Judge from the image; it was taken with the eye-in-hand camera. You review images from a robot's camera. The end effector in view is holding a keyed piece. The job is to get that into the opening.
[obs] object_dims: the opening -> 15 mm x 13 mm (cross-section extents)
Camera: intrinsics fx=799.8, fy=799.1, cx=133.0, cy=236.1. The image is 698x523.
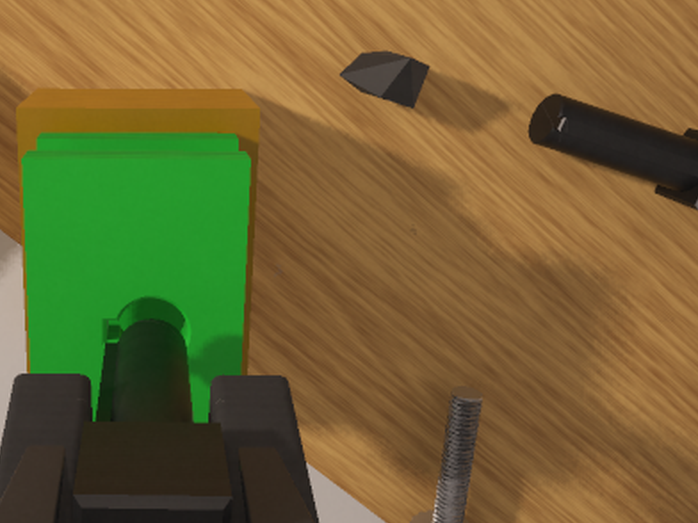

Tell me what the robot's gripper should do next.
It's lined up and straight, so slide it straight in.
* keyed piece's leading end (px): [151, 350]
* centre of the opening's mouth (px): [152, 332]
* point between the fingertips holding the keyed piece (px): [150, 415]
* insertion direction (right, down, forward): [0.02, -0.30, 0.95]
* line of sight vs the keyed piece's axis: 26 degrees
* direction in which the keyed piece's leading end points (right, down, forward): [0.02, -0.30, 0.95]
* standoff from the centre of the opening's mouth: 8 mm
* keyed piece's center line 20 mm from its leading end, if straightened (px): [152, 406]
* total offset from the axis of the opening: 0 mm
